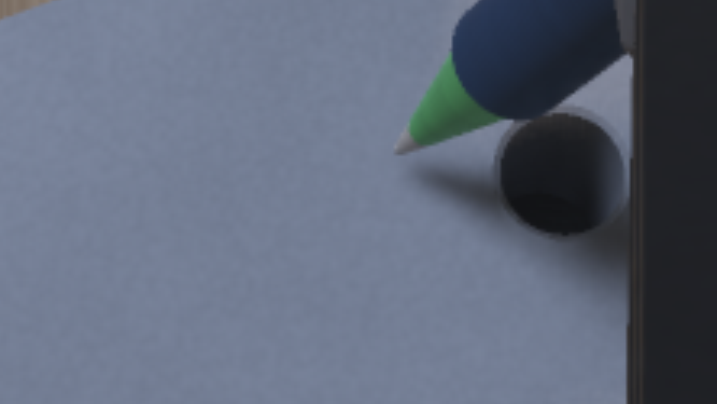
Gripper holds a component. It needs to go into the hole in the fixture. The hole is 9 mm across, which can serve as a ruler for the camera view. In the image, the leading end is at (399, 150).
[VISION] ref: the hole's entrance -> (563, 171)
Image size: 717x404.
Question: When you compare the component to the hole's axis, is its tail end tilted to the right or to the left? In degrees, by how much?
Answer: Right, 20 deg
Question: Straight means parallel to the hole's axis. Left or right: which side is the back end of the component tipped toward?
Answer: Right
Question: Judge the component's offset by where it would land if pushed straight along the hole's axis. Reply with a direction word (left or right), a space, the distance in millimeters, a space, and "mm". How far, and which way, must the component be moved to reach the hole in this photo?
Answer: right 12 mm
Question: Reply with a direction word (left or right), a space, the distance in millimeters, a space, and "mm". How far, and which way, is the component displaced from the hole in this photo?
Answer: left 12 mm
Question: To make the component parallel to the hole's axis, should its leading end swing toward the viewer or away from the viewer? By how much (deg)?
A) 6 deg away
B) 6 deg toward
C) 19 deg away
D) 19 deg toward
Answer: A
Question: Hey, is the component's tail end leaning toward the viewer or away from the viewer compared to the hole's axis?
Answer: Away
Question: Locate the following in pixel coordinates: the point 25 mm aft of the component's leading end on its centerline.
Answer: (553, 23)
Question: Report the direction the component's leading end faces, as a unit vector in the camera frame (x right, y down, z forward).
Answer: [-0.39, 0.43, 0.81]
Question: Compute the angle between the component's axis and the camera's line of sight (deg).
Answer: 29 deg
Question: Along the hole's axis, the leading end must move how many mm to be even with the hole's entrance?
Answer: 3 mm
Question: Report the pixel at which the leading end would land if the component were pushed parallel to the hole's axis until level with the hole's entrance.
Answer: (398, 162)
